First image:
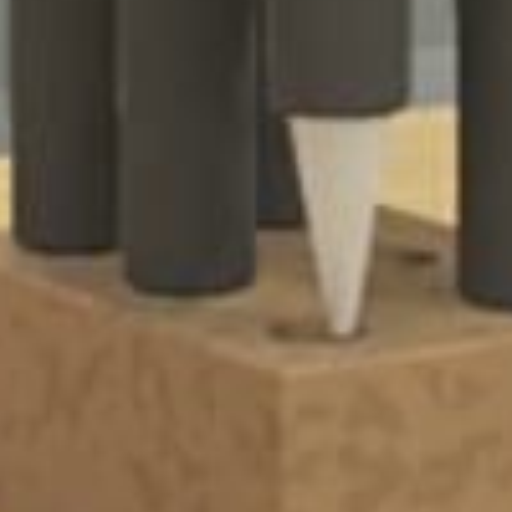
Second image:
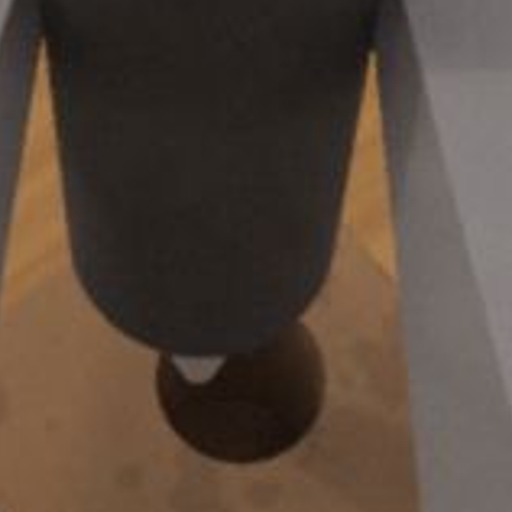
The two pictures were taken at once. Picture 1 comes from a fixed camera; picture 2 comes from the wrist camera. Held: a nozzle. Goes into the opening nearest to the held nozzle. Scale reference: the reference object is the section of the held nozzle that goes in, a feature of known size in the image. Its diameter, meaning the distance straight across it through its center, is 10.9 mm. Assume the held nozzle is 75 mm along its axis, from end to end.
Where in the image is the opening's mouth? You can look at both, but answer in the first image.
(316, 331)

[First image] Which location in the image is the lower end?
(342, 332)

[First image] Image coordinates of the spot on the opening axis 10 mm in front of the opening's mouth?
(315, 238)

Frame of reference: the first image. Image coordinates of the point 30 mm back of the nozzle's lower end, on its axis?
(339, 51)

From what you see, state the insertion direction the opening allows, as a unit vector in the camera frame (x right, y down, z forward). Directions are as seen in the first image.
[0.01, 0.99, 0.13]

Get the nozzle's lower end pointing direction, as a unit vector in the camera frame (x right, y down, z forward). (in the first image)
[0.01, 0.99, 0.13]

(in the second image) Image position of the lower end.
(198, 366)

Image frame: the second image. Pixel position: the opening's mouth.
(240, 377)

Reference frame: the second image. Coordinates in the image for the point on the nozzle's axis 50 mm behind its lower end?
(208, 19)

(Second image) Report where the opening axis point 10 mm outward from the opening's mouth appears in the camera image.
(245, 327)

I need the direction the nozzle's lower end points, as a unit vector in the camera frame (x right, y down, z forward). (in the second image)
[-0.02, 0.54, 0.84]

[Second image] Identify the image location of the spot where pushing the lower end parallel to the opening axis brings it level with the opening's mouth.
(198, 367)

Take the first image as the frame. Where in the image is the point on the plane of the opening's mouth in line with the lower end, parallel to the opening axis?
(342, 333)

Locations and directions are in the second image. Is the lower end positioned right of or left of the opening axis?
left

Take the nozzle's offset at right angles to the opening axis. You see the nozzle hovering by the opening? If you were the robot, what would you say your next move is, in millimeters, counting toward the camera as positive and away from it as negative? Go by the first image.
-1.0 mm
